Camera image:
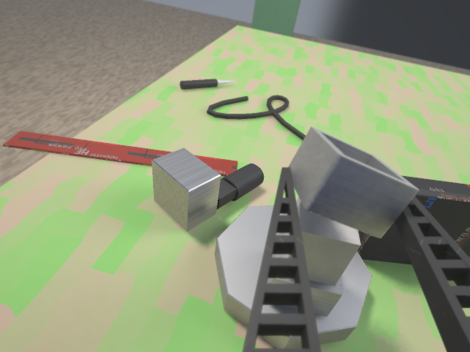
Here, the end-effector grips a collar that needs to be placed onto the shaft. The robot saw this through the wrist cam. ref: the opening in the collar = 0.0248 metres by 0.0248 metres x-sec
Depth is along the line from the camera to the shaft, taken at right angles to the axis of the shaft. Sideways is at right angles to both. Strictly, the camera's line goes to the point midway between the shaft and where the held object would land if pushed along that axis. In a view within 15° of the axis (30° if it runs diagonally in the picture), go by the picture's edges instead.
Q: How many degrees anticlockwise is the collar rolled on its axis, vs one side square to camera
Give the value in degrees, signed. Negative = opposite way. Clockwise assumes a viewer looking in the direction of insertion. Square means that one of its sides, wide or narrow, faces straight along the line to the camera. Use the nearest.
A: 32.4
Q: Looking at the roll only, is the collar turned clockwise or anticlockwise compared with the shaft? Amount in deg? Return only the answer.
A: Anticlockwise, 9.8°
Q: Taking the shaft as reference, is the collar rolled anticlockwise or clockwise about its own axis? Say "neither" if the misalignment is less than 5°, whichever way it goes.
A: Anticlockwise
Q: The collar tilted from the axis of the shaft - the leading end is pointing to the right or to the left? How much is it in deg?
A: Left, 7.8°
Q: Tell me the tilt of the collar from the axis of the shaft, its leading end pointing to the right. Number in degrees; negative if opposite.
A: -7.8
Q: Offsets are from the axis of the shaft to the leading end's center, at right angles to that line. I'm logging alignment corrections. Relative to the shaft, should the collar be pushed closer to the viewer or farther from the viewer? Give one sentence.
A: It should be pushed farther from the viewer.
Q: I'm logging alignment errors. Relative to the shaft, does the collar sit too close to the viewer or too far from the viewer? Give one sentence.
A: It sits too close to the viewer.
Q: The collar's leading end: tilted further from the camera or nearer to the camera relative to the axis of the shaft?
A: Nearer
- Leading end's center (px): [329, 201]
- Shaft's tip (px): [327, 216]
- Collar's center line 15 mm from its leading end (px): [350, 168]
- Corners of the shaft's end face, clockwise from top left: [300, 191], [353, 203], [360, 245], [299, 230]
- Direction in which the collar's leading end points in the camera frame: [-0.42, 0.83, 0.37]
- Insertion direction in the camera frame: [-0.14, 0.77, 0.62]
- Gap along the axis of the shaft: 12 mm
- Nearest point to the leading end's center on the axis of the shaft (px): [337, 195]
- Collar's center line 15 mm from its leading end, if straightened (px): [343, 171]
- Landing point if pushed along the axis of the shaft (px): [319, 222]
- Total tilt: 21.7°
